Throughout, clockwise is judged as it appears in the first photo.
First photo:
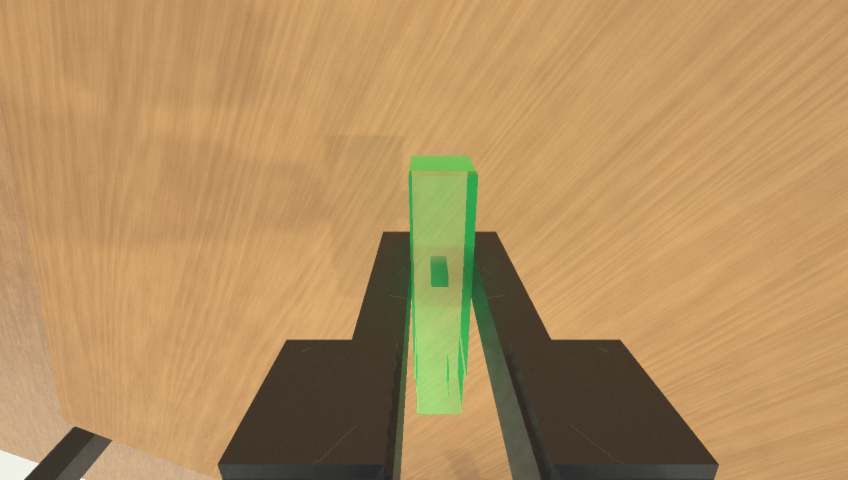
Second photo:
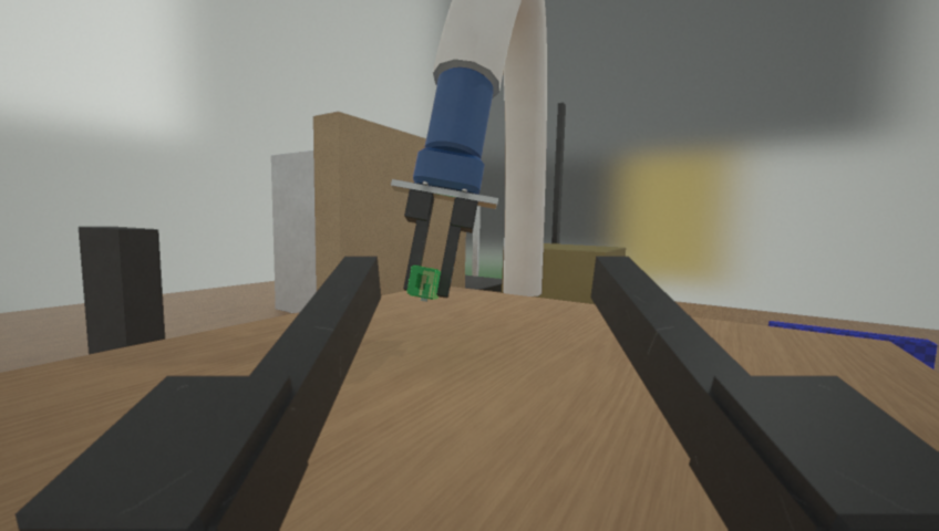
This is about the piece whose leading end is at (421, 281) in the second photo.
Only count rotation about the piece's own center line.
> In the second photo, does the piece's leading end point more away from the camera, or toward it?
toward

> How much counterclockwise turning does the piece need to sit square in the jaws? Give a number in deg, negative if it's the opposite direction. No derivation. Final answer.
0
